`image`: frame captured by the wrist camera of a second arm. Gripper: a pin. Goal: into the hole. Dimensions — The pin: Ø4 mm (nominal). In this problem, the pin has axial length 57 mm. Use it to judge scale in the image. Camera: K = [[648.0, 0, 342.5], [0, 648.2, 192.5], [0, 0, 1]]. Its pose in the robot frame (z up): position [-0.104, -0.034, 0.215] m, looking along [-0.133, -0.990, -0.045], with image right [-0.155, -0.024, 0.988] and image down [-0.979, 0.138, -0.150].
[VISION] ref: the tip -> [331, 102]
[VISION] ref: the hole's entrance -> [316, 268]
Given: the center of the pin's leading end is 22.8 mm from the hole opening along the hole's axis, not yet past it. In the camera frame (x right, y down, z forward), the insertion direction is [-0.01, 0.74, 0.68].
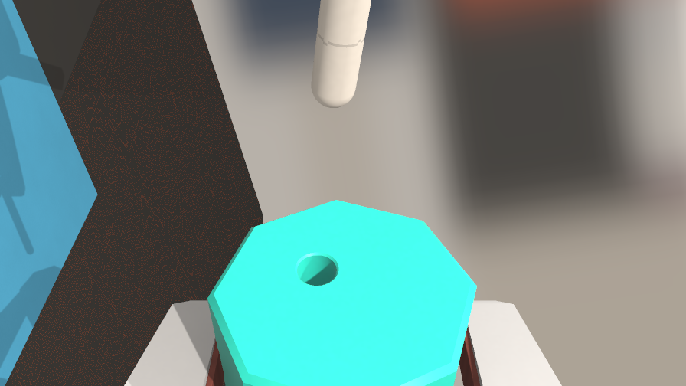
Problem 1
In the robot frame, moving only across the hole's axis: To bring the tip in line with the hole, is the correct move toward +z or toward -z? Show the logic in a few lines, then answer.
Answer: Move to the right ≈ -1.7 mm, along [-0.15, -0.06, 0.99]
Move away from the viewer ≈ -0.3 mm, along [0.57, -0.82, 0.04]
z: -1.7 × 0.99 + -0.3 × 0.04 = -1.7 mm
So: -z
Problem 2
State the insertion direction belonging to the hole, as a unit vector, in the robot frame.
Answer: [-0.81, -0.57, -0.15]
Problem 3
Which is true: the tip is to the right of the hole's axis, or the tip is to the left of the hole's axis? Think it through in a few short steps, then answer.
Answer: Tip at [331, 102], hole at [316, 268]
Gap along the axis ≈ 22.8 mm
Pushed straight in, it lands at [331, 266]
Its miss has a component of 14.6 px to the right
Scale that way ≈ 8.65 px/mm
Offset = 14.6 / 8.65 = 1.7 mm
So: Right
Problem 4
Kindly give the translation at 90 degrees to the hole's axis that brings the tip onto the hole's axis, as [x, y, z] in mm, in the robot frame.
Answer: [0.1, 0.3, -1.7]
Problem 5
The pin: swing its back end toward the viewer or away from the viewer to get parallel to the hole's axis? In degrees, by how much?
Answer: 4 degrees away
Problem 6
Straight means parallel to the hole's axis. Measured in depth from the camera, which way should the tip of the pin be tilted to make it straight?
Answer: Toward the camera
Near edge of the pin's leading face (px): [331, 109]
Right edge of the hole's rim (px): [336, 268]
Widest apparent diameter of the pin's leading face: 20 px
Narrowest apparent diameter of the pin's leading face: 12 px
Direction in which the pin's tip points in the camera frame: [-0.13, 0.68, 0.72]
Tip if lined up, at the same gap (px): [312, 104]
